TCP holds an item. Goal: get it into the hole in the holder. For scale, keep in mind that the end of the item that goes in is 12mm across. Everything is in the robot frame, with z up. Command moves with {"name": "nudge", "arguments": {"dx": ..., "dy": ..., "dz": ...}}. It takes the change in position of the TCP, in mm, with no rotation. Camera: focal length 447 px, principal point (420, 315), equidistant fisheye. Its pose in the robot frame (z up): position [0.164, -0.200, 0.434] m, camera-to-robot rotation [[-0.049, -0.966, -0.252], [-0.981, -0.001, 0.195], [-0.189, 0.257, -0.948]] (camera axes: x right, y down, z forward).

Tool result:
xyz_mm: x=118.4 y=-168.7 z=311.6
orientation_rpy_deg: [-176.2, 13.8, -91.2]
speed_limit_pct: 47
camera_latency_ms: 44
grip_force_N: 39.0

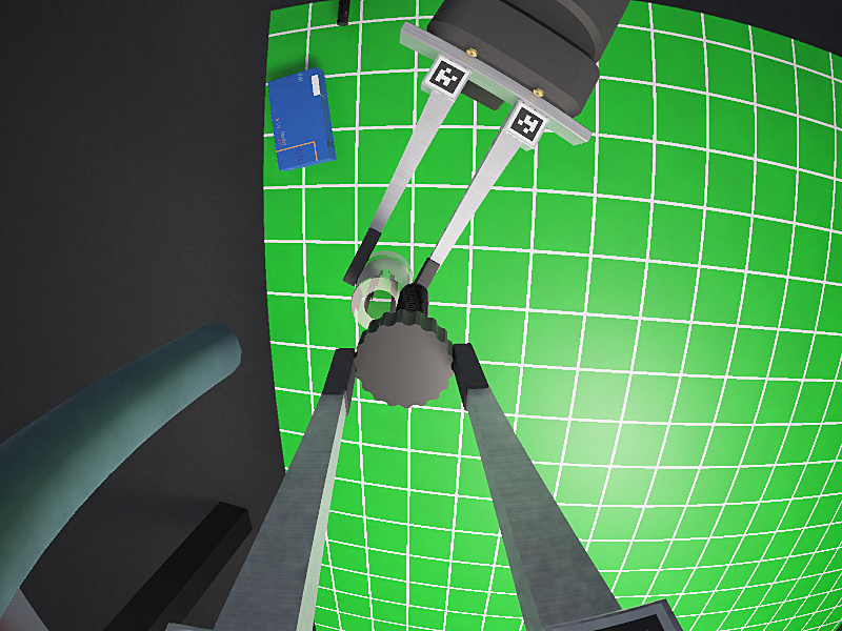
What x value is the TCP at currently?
118.4 mm
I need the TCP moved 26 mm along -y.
{"name": "nudge", "arguments": {"dx": 0.0, "dy": -26.0, "dz": 0.0}}
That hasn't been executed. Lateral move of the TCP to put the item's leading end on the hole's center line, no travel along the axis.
{"name": "nudge", "arguments": {"dx": -3.3, "dy": 13.5, "dz": 2.6}}
